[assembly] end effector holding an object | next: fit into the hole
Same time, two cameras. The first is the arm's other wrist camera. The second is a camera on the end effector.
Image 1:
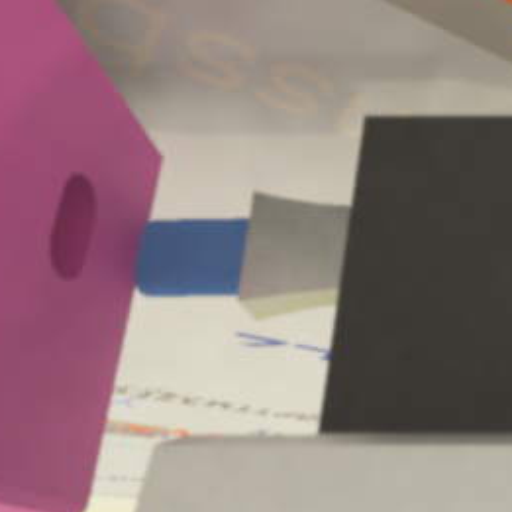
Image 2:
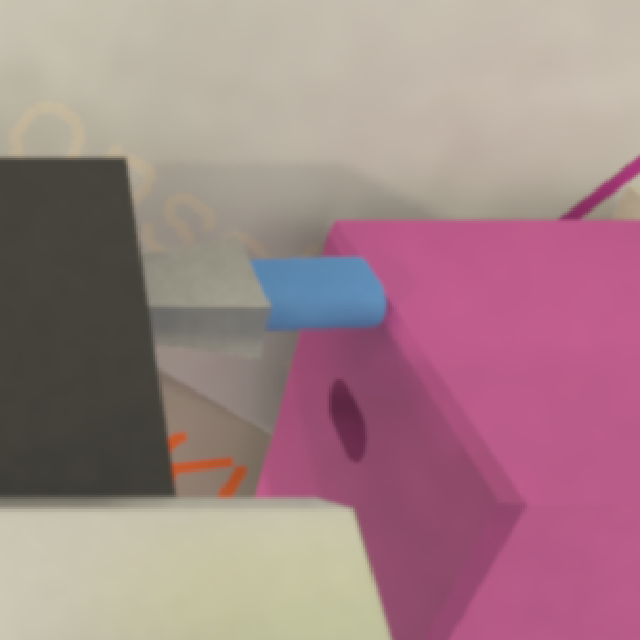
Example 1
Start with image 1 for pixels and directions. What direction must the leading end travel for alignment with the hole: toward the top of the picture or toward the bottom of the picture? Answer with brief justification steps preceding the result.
Leading end at (147, 258), hole at (74, 226)
Gap along the axis ≈ 0.2 mm
Pushed straight in, it lands at (145, 258)
Its miss has a component of 31.4 px toward the bottom of the picture
Scale that way ≈ 11.08 px/mm
Offset = 31.4 / 11.08 = 2.8 mm
So: Up

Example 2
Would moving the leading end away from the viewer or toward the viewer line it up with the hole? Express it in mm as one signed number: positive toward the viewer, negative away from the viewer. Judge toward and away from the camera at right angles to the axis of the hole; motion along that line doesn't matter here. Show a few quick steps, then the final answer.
Image 1: leading end at (147, 258), hole at (74, 226)
Image 2: leading end at (367, 291), hole at (346, 419)
Let g be the gap along the axis, d the offset away from image 1's camera, and s the offset downward in image 1
s ≈ 2.8 mm
In image 1 it looks 6.4 mm out along the axis: 0.88 g + 0.48 d - 0.01 s = 6.4
In image 2 it looks -11.5 mm across the axis (down is positive): -0.95 d + 0.31 s = -11.5
Solving: g = 0.2 mm, d = 13.0 mm
So: 13.0

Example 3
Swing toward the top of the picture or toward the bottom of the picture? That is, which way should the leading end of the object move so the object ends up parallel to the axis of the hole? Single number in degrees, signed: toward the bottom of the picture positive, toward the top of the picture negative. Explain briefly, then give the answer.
Leading end at (147, 258)
10 mm back along its center line: (247, 256)
If it were straight, that would be at (248, 258)
The difference has a component of 1.7 px toward the top of the picture
At about 10.12 px/mm, that's 1.7 / 10.12 = 0.2 mm
Its rear end leans asin(0.2 / 10) = 1° that way, so its leading end points toward the bottom of the picture
So: -1

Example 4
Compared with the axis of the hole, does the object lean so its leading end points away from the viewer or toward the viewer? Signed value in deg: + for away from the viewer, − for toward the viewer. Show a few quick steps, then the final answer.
Leading end at (147, 258)
10 mm back along its center line: (247, 256)
If it were straight, that would be at (248, 258)
The difference has a component of 1.1 px toward the viewer
At about 3.12 px/mm, that's 1.1 / 3.12 = 0.4 mm
Its rear end leans asin(0.4 / 10) = 2° that way, so its leading end points away from the viewer
So: 2

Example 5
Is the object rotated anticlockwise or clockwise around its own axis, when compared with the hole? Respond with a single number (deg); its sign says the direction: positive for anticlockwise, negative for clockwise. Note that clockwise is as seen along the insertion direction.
1

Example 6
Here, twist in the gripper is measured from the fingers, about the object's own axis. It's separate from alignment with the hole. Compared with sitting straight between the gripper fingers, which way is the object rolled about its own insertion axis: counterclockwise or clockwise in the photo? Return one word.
counterclockwise

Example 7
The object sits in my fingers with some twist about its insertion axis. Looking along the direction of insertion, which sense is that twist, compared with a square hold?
Counterclockwise

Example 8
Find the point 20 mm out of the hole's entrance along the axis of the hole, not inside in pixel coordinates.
(319, 226)

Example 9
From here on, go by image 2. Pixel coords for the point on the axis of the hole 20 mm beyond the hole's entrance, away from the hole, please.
(139, 419)

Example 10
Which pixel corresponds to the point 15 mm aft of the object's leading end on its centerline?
(201, 296)

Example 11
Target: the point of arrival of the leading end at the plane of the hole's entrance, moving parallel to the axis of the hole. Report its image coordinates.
(370, 291)
